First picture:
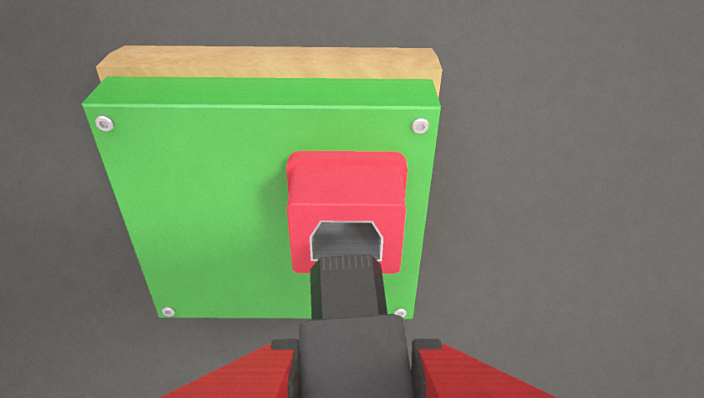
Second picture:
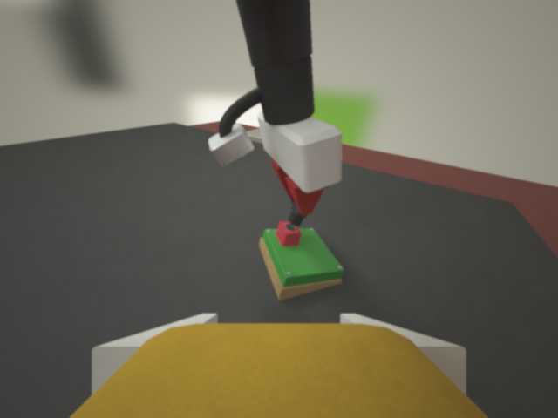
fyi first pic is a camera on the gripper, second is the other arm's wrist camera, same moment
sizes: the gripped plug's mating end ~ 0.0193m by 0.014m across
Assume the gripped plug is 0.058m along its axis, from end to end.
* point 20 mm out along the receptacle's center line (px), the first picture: (345, 295)
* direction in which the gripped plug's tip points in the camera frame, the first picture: [-0.08, -0.80, 0.60]
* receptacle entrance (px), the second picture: (290, 227)
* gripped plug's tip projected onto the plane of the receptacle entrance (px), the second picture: (291, 227)

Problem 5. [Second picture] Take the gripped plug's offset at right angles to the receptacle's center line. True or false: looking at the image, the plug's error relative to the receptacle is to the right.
True

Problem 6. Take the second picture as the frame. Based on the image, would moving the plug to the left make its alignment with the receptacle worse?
No
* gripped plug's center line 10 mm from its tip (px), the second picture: (295, 217)

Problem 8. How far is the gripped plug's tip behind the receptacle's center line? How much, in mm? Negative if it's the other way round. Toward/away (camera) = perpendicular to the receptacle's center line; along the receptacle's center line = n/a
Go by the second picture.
0.8

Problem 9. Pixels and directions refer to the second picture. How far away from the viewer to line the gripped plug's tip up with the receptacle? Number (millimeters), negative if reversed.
-0.8
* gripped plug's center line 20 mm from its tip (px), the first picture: (351, 339)
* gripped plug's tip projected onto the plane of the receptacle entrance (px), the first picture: (345, 245)
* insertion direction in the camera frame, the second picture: [-0.23, 0.85, 0.48]
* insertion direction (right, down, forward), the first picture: [0.00, -0.62, 0.79]
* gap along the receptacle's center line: 8.9 mm
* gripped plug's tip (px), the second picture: (292, 222)
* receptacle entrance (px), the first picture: (346, 241)
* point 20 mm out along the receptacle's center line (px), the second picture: (293, 216)
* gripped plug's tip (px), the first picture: (345, 268)
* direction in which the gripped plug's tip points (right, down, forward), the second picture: [-0.43, 0.85, 0.30]

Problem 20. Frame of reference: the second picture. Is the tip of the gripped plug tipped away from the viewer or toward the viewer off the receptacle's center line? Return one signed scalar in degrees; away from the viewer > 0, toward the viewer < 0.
-12

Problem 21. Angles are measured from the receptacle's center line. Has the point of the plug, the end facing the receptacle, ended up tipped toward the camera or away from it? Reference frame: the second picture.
Toward the camera

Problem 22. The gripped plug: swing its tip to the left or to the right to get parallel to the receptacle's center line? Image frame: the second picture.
right

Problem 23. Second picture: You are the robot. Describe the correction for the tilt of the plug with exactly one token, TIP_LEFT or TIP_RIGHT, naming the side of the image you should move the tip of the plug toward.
TIP_RIGHT
